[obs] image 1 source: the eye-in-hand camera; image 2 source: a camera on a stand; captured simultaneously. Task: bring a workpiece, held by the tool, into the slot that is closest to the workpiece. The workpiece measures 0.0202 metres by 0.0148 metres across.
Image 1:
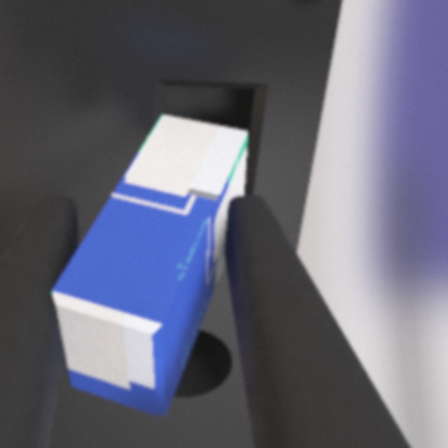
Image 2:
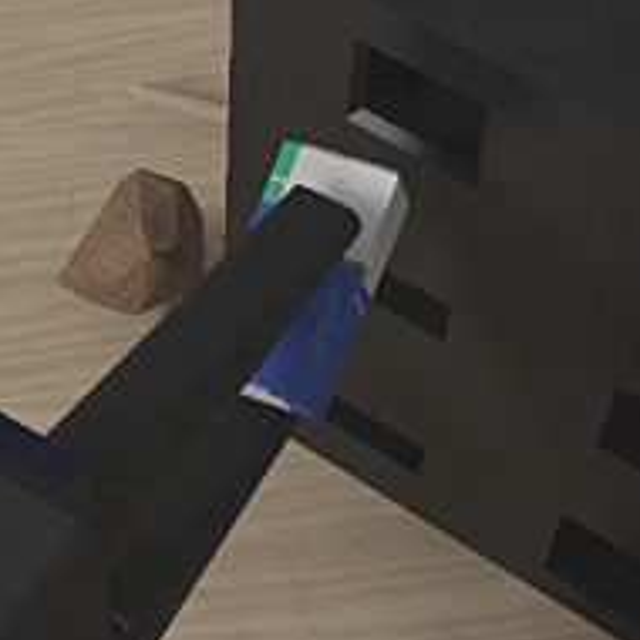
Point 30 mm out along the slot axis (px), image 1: (220, 233)
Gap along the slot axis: 14.8 mm
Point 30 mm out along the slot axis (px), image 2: (316, 232)
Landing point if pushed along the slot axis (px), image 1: (199, 128)
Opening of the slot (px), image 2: (416, 114)
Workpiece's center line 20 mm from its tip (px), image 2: (306, 276)
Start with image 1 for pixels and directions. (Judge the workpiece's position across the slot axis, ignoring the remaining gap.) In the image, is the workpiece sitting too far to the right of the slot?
No
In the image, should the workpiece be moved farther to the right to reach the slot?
Yes
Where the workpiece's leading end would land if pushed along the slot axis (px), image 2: (398, 111)
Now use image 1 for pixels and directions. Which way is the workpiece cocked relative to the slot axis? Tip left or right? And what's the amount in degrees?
23° right
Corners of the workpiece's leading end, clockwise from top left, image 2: (293, 139), (396, 171), (405, 195), (306, 165)
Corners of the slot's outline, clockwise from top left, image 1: (165, 89), (256, 93), (243, 195), (159, 192)
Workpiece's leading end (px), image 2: (350, 168)
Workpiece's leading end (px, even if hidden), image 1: (204, 166)
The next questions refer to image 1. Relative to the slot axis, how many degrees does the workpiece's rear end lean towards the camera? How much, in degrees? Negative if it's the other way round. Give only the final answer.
-8
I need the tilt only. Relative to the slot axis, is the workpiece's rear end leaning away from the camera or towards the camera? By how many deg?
8° away
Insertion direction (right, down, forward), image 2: [0.60, -0.71, 0.37]
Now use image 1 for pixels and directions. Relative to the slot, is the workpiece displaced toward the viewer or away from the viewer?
Toward the viewer
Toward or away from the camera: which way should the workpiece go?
Away from the camera
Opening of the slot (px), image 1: (206, 144)
